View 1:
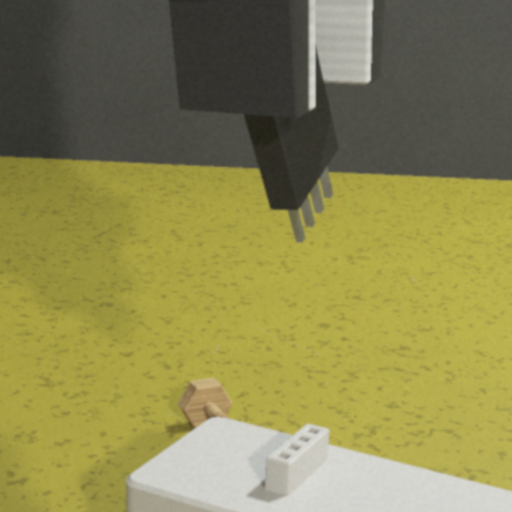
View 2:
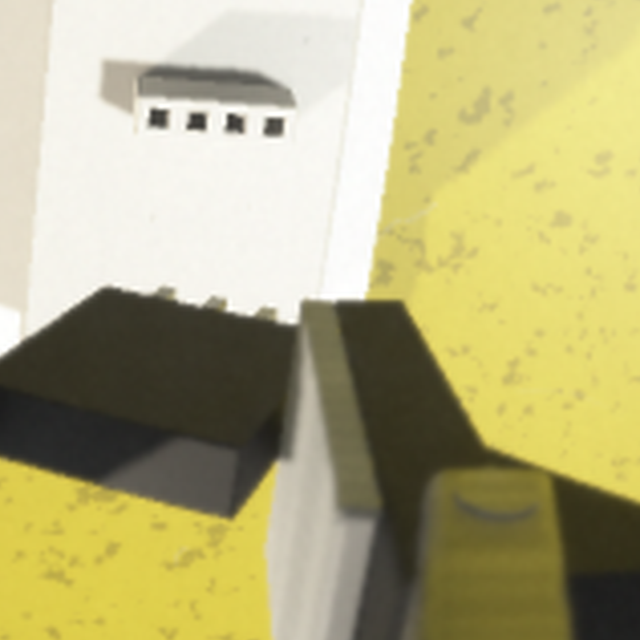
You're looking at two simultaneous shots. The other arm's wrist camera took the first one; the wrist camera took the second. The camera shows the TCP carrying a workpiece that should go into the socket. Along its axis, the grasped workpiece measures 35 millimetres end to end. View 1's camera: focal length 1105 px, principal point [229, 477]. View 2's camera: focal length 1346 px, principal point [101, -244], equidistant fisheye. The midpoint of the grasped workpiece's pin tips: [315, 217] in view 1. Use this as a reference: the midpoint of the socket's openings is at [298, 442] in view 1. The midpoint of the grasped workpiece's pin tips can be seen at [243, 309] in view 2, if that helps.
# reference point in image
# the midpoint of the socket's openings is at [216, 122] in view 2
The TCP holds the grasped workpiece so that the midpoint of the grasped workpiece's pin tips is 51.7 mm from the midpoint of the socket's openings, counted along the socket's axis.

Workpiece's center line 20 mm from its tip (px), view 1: [293, 130]
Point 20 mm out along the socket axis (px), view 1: [303, 360]
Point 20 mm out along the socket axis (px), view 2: [228, 179]
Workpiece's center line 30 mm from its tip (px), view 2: [124, 423]
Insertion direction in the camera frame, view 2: [0.01, -0.07, 1.00]
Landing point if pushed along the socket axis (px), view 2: [208, 129]
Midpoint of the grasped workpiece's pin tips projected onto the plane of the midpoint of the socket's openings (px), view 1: [300, 444]
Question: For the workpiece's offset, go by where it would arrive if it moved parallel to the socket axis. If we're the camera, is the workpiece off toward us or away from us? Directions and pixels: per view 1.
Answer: toward us
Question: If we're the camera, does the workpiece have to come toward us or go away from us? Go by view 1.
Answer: away from us
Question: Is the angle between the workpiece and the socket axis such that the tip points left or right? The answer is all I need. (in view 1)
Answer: Right
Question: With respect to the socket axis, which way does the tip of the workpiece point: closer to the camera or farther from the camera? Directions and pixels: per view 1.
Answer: Farther
